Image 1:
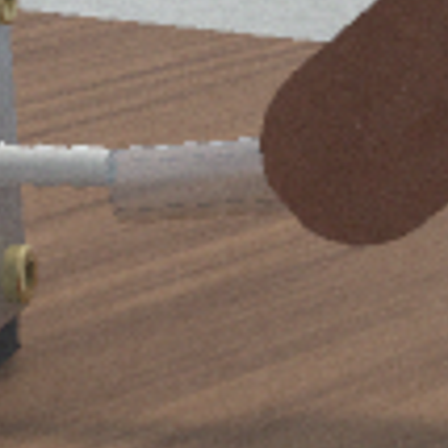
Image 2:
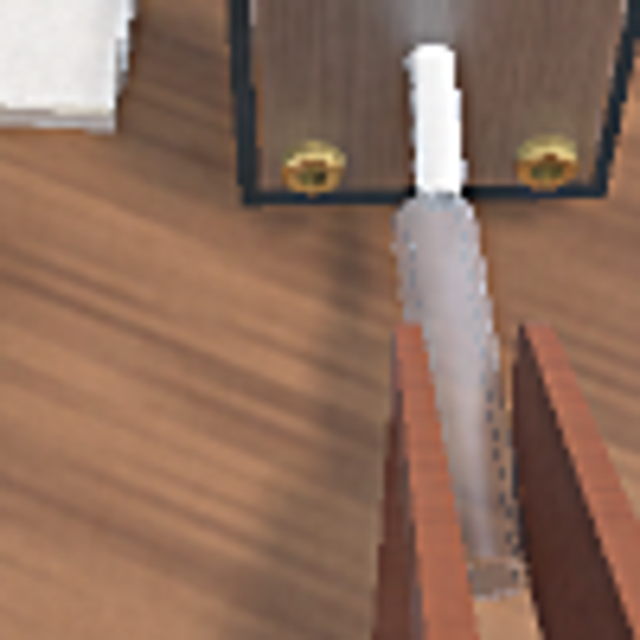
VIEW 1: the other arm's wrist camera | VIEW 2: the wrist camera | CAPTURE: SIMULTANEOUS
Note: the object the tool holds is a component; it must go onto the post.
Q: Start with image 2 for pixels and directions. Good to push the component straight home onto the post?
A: No. Swing the component's back end 3.6° left and 3.9° farther from the camera, pivoting on its leading end. Shift the component 0.9 mm right and 1.8 mm closer to the camera. Then slide it straight on.
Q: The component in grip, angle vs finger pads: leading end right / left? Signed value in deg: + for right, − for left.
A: -4.2
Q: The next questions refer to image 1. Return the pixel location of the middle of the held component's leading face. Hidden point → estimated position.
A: [116, 186]
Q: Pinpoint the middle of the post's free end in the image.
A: [111, 167]
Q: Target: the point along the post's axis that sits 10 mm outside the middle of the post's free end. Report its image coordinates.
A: [205, 168]
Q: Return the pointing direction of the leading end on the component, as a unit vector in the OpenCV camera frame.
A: [-0.96, 0.04, 0.28]
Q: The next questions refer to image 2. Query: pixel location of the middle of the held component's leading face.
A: [432, 218]
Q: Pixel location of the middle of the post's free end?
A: [441, 199]
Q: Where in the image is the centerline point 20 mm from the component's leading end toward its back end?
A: [459, 397]
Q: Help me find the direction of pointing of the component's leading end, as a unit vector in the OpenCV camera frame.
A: [-0.08, -0.81, 0.58]
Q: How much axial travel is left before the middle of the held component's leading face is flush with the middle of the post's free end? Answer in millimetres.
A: 0.7 mm
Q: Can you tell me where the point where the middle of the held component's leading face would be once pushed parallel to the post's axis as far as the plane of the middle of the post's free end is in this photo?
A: [432, 211]
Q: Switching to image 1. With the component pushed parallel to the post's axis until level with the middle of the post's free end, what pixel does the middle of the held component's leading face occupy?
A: [110, 186]
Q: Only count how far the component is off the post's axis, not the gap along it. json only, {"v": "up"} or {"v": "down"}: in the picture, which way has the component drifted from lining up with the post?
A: {"v": "down"}
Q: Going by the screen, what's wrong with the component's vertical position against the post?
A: It's low
